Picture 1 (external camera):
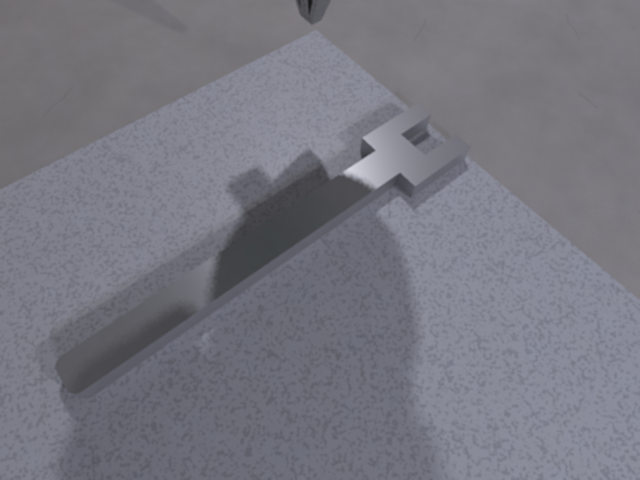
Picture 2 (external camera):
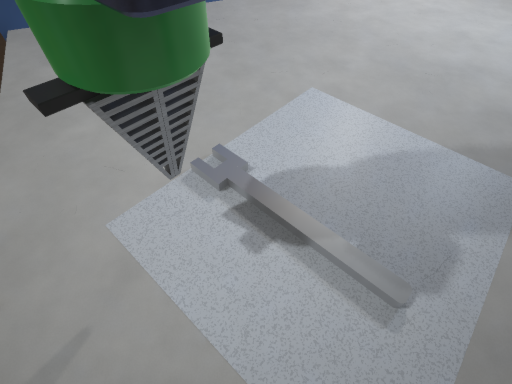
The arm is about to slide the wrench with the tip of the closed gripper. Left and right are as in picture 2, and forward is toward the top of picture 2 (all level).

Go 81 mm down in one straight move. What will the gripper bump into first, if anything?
The table
